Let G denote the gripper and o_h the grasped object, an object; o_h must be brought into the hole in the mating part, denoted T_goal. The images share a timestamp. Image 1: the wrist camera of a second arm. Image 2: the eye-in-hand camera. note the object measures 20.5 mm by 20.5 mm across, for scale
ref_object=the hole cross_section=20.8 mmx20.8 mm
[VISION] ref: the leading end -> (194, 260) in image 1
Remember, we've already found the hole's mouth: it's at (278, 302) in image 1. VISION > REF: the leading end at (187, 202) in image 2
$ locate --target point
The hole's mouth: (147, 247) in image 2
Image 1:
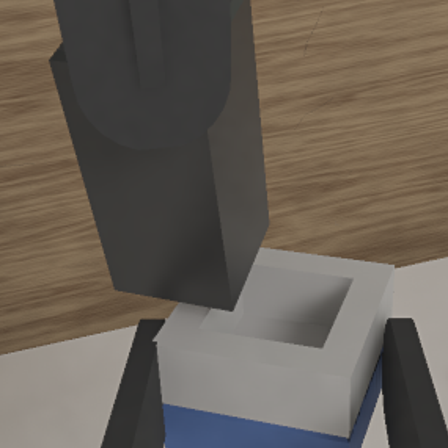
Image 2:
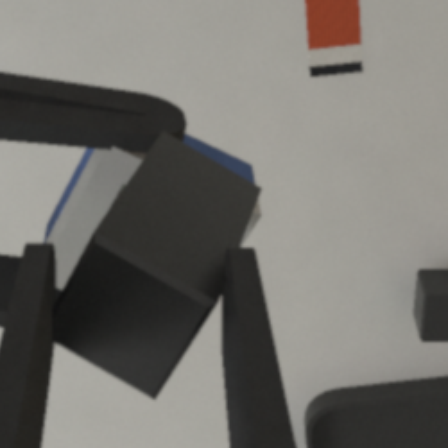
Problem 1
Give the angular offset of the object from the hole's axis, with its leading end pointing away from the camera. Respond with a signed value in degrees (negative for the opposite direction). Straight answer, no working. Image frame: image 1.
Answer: 13.8
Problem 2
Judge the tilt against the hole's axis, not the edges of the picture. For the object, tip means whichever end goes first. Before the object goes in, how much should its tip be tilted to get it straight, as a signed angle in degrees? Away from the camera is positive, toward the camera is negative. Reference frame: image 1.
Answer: -13.8°
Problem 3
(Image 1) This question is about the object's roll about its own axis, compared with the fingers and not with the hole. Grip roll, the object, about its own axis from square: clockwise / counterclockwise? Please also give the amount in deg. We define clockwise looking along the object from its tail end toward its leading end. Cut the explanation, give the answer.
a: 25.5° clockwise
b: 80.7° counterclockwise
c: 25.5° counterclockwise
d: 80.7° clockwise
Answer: a
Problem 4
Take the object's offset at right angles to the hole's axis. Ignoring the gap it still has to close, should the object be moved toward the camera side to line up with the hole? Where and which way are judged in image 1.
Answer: Yes
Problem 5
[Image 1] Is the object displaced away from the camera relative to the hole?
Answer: Yes
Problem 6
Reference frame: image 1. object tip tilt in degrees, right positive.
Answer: 2.4
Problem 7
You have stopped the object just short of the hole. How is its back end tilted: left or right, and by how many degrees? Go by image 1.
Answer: Left, 2.4°
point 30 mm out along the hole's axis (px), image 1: (272, 135)
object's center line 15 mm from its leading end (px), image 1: (182, 193)
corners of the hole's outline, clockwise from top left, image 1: (240, 262), (353, 278), (322, 348), (198, 328)
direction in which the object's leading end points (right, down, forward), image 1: [0.07, 0.62, 0.78]
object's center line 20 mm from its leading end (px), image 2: (163, 248)
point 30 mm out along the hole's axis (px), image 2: (146, 335)
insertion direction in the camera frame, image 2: [-0.01, -0.51, 0.86]
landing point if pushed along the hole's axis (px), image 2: (186, 188)
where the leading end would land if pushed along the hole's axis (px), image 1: (197, 287)
